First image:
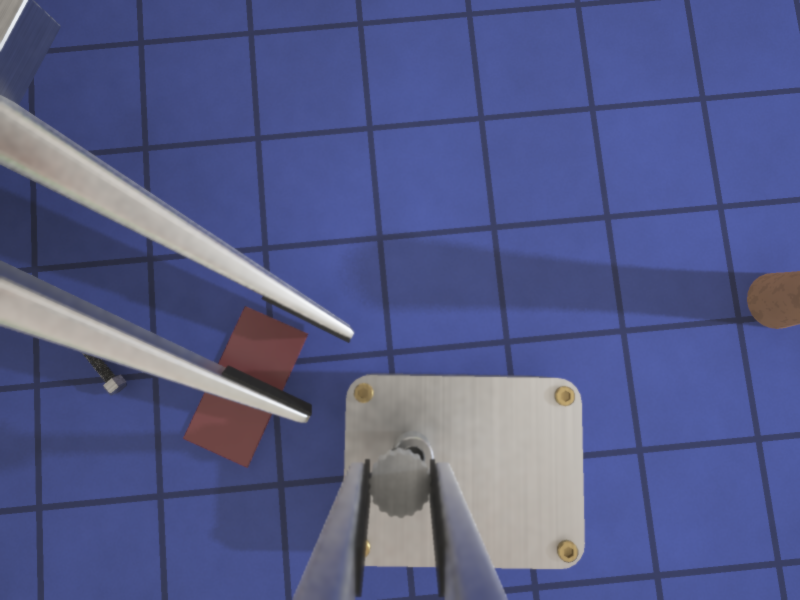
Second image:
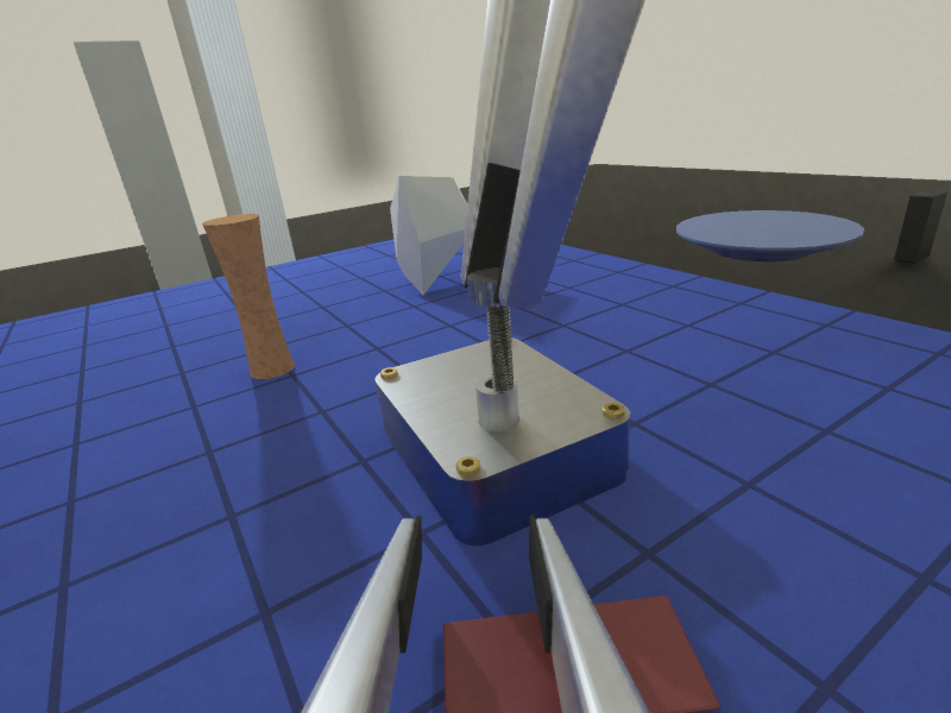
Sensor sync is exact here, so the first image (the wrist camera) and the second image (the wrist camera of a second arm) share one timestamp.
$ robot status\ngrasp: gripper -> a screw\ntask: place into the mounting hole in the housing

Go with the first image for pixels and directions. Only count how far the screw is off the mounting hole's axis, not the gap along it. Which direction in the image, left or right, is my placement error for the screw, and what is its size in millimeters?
Left, 4 mm

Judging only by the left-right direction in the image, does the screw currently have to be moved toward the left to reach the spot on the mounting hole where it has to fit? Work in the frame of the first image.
No

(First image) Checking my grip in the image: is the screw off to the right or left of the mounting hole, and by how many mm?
Left, 4 mm
